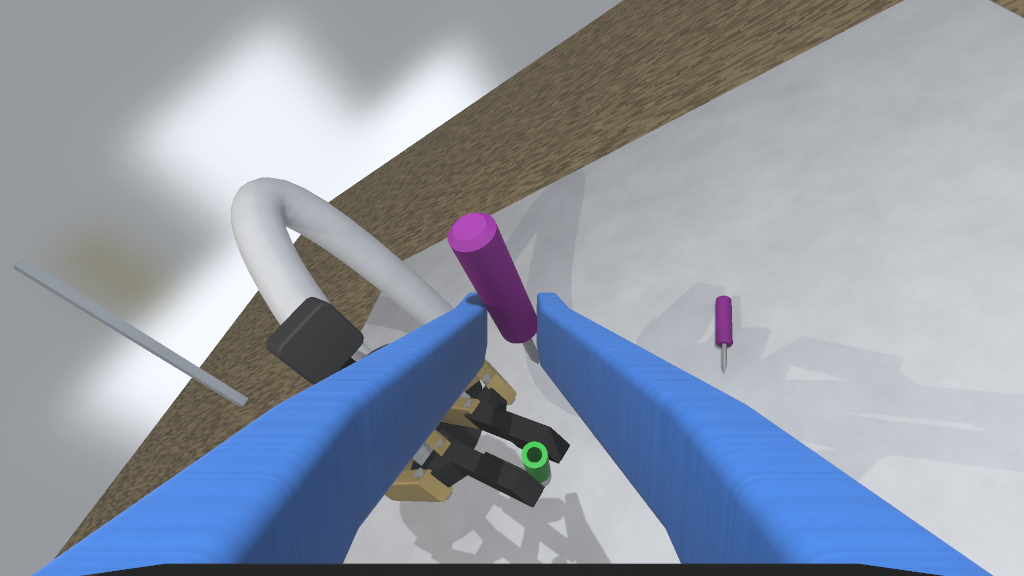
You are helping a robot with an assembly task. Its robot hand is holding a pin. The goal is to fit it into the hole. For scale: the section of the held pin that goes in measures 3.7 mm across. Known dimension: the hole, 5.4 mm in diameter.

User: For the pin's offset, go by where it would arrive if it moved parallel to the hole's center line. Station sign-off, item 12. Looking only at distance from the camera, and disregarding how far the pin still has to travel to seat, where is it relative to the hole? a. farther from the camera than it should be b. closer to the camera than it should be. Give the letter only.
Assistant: a
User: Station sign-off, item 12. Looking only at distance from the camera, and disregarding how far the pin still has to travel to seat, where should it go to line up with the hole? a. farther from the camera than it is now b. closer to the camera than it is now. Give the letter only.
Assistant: b
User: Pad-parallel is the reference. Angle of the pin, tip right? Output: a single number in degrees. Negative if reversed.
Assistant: 15.4
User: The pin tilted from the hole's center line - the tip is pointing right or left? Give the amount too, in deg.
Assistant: right, 8.7°
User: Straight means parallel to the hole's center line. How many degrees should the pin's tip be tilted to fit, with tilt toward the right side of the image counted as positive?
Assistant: -8.7°
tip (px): x=538, y=363
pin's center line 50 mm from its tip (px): x=498, y=284
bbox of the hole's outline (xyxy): [526, 446, 542, 462]
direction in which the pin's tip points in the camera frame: [0.27, 0.56, 0.78]
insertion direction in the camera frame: [0.12, 0.59, 0.80]
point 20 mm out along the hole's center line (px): x=529, y=434
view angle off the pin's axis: 29.2°
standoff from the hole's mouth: 11.8 mm
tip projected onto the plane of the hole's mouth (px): x=540, y=378
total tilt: 8.7°
